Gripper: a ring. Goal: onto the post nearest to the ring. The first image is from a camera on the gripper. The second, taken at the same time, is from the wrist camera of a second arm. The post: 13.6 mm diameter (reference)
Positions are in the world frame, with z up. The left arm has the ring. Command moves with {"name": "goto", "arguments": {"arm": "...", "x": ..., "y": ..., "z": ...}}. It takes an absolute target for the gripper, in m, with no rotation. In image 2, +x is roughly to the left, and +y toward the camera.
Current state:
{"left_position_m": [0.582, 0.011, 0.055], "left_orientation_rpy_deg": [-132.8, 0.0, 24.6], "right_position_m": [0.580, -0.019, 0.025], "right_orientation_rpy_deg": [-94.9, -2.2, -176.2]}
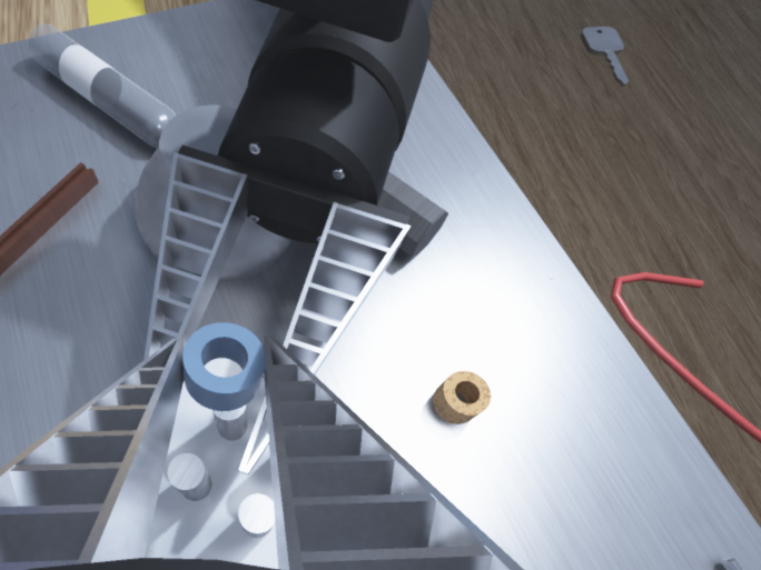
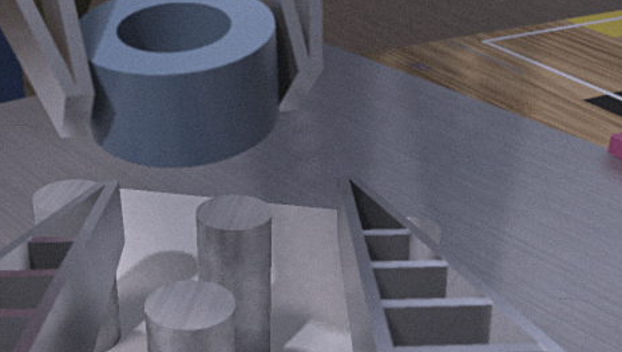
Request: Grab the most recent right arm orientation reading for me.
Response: [-94.9, -2.2, -176.2]
